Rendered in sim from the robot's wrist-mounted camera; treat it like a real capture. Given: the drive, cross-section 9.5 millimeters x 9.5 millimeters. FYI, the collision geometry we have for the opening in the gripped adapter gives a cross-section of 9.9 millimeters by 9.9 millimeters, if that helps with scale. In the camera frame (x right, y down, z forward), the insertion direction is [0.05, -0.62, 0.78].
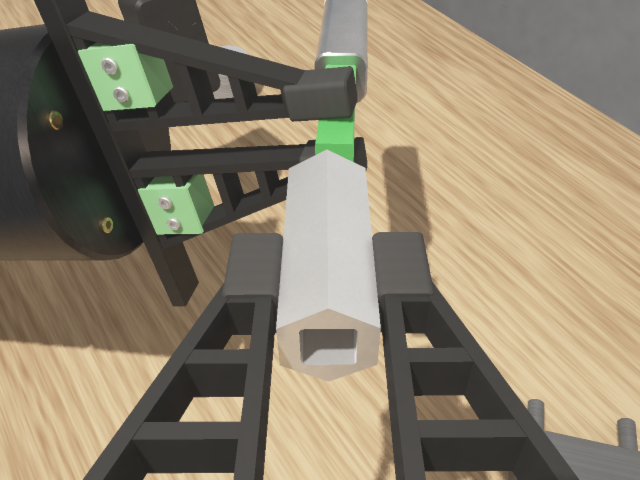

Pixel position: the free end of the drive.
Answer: (334, 160)

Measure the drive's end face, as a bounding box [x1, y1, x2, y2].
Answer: [315, 143, 354, 177]

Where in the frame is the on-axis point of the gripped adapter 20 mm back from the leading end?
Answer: (327, 241)

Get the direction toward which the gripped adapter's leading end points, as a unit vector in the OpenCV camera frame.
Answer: [0.00, -0.66, 0.75]

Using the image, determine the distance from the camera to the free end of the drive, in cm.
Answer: 14.5 cm

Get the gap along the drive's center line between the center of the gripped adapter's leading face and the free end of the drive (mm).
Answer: 10.0 mm

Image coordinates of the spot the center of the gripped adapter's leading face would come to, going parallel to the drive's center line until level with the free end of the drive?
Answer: (329, 163)

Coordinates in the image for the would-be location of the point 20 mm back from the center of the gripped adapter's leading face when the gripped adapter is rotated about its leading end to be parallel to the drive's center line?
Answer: (322, 238)

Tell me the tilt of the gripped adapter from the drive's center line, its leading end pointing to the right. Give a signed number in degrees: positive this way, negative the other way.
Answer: -3

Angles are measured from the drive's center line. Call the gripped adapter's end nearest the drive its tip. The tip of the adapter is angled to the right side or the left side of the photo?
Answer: It is angled to the left side.

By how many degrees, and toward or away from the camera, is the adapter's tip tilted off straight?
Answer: 2 degrees, toward the camera.

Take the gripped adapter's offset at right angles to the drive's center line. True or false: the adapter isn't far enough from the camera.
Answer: False

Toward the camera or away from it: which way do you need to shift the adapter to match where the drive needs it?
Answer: Toward

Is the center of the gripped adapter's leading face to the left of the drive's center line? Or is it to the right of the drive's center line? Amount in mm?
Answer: left, 1.2 mm

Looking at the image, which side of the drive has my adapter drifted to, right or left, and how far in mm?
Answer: Left, 1.2 mm
